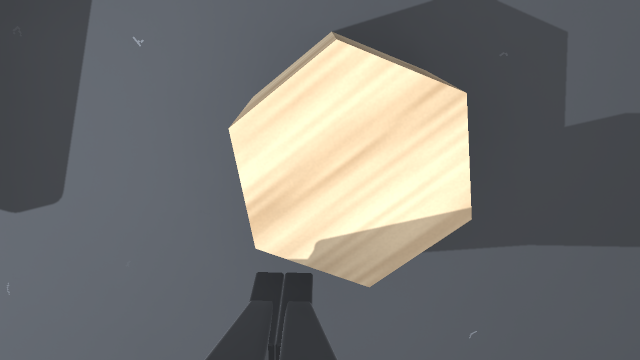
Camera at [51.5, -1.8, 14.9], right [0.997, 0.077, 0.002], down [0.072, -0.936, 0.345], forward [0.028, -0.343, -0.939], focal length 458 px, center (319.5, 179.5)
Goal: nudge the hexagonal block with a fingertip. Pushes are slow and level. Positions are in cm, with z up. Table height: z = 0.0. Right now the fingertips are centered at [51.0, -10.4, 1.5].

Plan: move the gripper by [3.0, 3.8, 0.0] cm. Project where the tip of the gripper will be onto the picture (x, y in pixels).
[387, 183]

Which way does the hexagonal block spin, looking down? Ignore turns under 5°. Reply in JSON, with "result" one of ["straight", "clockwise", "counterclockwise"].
{"result": "counterclockwise"}

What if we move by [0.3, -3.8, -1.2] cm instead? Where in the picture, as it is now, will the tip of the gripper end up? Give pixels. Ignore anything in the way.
[288, 348]

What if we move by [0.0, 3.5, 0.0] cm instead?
[290, 187]
